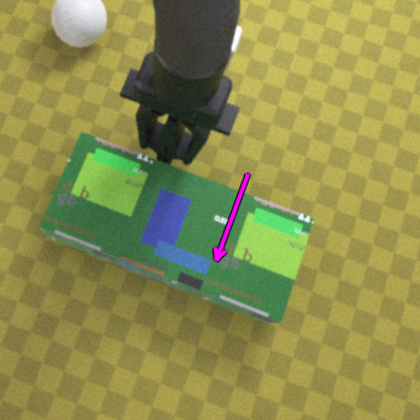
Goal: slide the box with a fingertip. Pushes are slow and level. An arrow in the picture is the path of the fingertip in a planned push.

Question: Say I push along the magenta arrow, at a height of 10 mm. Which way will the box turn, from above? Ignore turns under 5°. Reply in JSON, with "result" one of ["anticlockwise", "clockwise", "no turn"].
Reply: {"result": "clockwise"}
